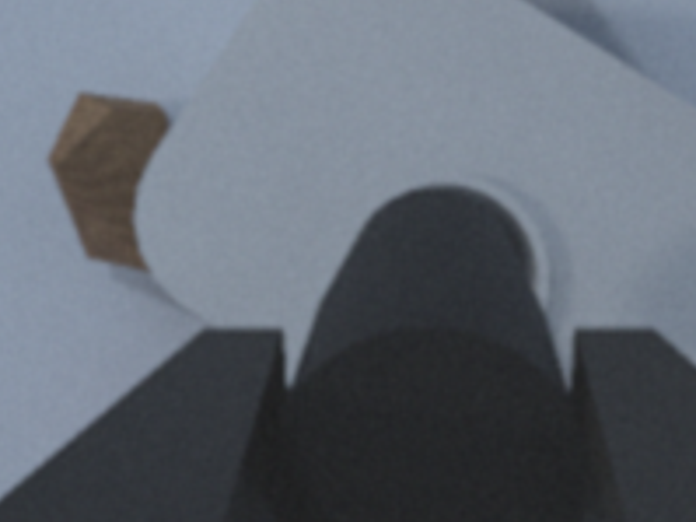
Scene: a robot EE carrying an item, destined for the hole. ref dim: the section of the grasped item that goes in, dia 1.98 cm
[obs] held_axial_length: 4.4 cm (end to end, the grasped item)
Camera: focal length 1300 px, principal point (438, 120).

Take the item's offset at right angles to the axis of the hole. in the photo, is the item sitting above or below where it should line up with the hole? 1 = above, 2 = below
1

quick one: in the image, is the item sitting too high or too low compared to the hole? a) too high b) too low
a

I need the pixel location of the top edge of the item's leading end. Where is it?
(431, 188)

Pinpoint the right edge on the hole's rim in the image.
(538, 278)

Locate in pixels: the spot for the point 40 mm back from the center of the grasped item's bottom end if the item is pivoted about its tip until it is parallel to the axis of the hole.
(407, 276)

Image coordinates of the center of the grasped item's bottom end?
(431, 265)

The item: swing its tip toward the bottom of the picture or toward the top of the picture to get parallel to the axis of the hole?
down

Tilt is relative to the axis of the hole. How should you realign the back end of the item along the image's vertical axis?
Tilt it up

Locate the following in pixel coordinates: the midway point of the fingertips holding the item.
(429, 395)

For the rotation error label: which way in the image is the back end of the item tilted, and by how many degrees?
Right, 2°

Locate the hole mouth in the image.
(443, 278)

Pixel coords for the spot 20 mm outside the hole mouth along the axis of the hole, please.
(437, 284)

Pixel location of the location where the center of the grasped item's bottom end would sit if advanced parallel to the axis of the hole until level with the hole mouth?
(436, 263)
